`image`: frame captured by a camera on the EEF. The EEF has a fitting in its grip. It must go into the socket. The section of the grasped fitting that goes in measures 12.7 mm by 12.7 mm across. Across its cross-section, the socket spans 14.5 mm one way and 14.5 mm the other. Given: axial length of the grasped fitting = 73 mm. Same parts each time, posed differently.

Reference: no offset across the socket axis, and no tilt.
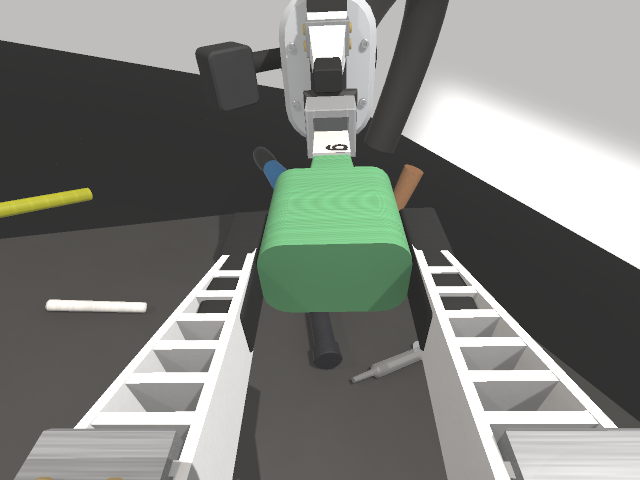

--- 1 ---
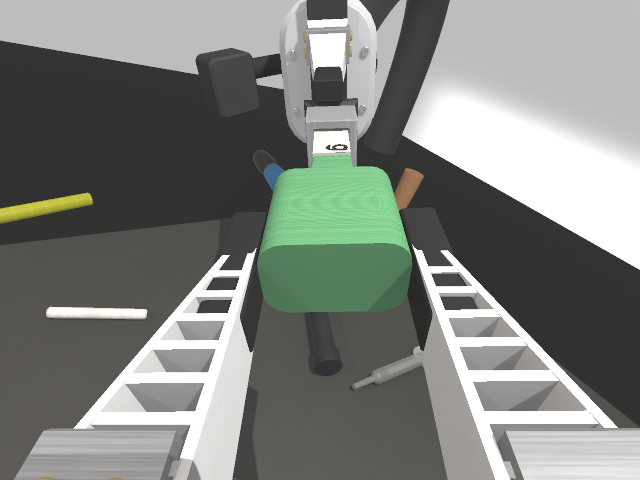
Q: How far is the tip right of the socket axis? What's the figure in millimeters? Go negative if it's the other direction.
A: 0
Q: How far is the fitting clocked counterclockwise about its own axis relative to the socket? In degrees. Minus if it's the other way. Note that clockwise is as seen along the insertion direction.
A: 0
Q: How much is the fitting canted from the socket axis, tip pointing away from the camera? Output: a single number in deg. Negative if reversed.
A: 0
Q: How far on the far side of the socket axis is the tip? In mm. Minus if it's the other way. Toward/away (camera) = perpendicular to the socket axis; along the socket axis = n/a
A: -3
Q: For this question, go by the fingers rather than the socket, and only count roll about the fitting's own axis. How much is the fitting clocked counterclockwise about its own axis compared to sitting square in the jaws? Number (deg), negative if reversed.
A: 0
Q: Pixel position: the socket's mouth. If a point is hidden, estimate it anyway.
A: (331, 145)
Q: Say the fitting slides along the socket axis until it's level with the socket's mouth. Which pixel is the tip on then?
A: (331, 137)

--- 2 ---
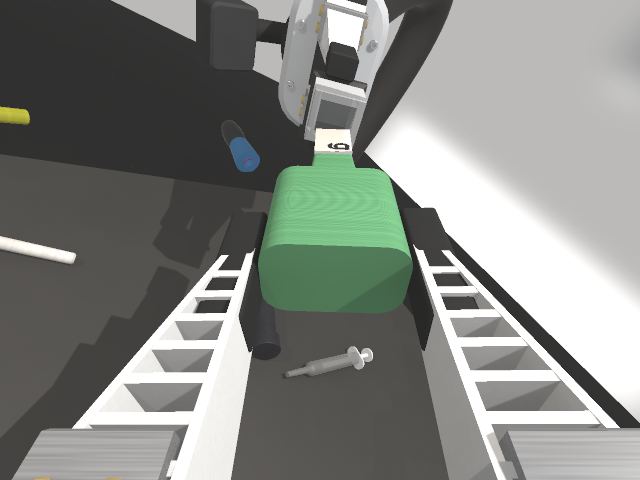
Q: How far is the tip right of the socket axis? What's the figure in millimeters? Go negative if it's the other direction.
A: -1
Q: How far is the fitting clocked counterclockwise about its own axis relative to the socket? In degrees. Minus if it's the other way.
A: 12
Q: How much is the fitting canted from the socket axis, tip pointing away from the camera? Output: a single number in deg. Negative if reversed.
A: -1
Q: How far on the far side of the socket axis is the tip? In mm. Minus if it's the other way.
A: 5
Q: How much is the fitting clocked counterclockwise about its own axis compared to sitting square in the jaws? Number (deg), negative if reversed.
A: -4
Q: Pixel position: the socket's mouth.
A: (334, 121)
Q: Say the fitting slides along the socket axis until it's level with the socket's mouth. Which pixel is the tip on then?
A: (331, 134)

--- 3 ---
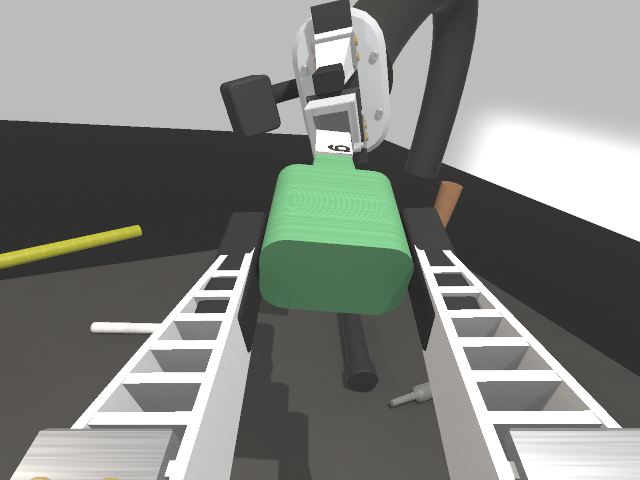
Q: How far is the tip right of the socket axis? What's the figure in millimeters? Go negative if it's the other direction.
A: 1
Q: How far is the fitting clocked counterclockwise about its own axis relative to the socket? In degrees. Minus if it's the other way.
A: -16
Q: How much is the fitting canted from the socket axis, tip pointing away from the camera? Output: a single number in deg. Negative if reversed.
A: -5
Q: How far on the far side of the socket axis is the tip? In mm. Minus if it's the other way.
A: 2
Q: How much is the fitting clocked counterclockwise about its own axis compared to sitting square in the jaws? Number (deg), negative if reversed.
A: -8
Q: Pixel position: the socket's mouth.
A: (332, 131)
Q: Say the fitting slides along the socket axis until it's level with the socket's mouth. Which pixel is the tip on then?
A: (333, 137)

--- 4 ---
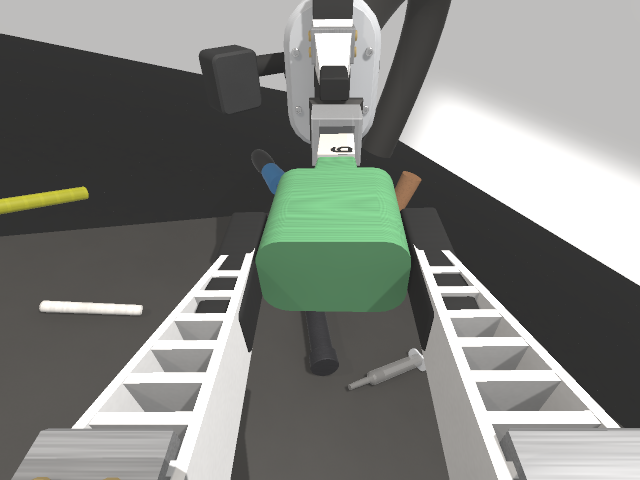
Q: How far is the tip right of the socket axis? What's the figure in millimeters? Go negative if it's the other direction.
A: 0
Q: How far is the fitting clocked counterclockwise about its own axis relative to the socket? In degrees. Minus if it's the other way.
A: 2
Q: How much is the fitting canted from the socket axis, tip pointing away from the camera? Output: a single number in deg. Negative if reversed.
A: 1
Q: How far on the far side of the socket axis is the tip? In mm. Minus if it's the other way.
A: -2
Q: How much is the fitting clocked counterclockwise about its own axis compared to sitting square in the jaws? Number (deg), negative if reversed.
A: 0
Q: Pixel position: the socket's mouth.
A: (336, 143)
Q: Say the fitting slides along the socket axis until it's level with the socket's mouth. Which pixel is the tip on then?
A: (336, 139)

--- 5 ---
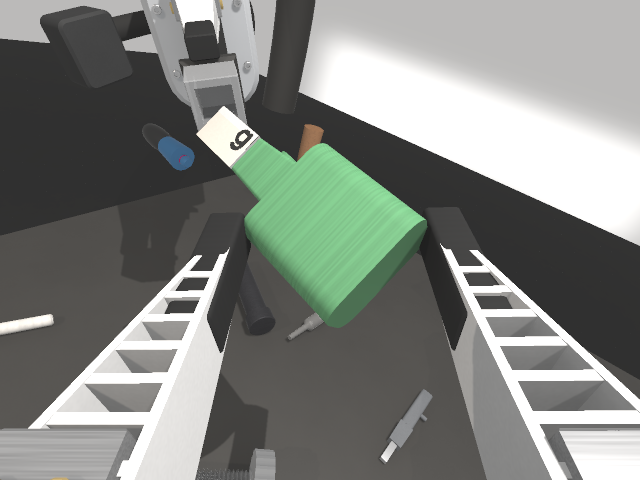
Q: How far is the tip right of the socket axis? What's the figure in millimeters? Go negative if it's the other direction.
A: 0
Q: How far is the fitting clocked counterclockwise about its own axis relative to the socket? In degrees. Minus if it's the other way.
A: 27
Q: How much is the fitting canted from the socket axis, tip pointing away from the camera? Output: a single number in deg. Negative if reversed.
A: -8
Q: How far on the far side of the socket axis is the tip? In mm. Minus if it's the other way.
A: -4
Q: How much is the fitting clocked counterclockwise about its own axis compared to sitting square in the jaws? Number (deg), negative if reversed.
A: 20
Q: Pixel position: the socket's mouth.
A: (217, 104)
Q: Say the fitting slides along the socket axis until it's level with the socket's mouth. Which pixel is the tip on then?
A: (214, 93)
